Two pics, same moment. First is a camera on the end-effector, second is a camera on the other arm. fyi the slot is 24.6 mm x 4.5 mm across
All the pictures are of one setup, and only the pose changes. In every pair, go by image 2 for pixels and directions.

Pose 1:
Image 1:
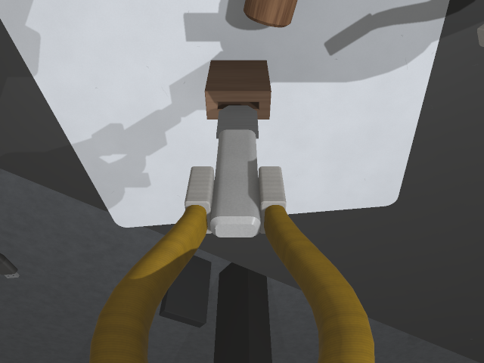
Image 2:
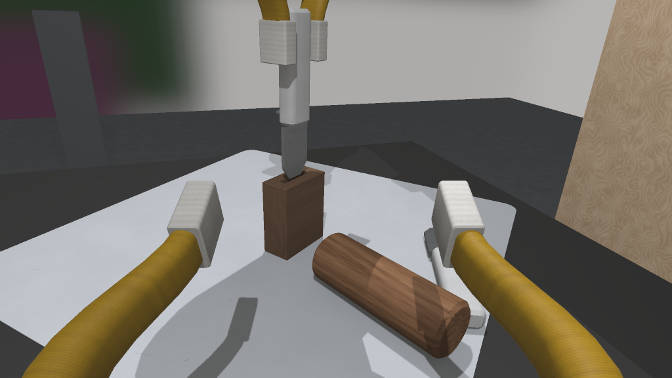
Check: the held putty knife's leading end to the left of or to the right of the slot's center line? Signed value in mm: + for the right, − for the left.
0
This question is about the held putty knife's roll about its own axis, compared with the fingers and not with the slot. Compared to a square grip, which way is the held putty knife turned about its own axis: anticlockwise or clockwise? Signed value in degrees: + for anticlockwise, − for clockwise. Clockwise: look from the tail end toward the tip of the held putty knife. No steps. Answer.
0
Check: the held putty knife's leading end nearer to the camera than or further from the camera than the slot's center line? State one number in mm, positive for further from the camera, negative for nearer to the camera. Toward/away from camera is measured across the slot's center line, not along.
0
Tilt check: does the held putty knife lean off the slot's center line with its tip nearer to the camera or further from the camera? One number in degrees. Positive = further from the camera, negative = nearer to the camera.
0
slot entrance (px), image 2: (294, 176)
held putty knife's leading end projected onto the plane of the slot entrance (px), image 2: (294, 176)

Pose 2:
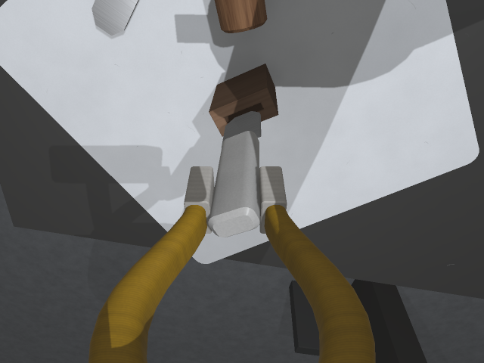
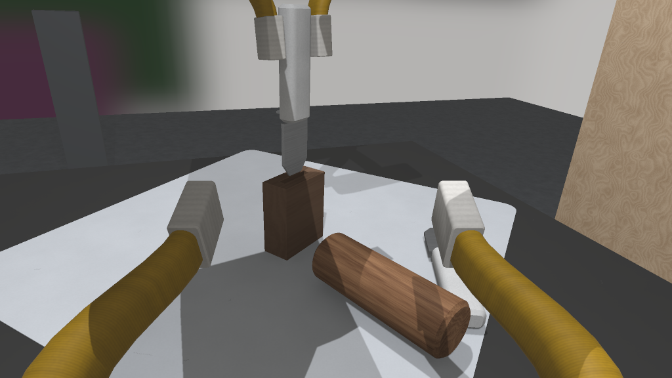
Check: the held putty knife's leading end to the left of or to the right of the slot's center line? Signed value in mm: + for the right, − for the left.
0
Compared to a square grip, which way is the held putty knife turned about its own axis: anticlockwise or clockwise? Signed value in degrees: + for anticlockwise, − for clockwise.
24
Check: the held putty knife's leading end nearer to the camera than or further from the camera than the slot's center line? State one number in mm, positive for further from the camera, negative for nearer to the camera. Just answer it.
0
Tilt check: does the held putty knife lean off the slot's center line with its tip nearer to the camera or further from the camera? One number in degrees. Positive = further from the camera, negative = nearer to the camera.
0
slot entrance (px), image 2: (294, 176)
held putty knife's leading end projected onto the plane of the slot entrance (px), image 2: (294, 176)
